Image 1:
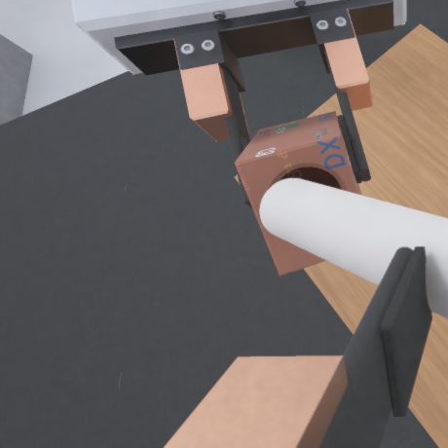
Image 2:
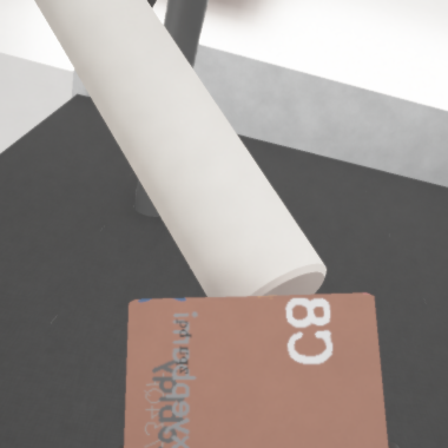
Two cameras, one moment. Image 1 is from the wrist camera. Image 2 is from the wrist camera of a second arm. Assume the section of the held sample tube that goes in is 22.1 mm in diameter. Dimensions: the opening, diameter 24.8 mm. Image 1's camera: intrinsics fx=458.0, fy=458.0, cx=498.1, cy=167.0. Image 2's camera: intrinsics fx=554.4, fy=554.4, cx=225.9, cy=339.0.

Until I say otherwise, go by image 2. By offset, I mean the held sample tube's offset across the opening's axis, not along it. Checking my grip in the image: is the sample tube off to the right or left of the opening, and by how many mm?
Right, 6 mm
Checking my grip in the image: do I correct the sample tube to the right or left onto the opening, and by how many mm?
Left, 6 mm
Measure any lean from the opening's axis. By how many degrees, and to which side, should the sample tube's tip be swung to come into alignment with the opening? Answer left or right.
28.1 degrees, left
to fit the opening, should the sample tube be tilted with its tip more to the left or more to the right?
left
